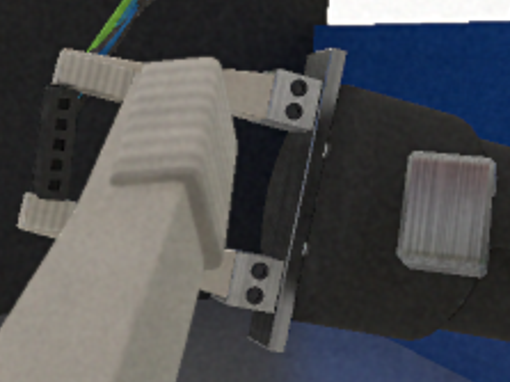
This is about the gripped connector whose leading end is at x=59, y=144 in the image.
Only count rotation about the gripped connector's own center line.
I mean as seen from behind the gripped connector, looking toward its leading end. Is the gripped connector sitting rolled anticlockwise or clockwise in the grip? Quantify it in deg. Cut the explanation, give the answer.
8° clockwise
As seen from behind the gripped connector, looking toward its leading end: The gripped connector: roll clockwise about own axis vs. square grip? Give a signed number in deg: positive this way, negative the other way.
8
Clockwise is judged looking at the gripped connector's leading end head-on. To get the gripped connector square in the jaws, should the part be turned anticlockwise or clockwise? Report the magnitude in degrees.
8° clockwise
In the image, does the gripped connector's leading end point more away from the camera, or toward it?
toward
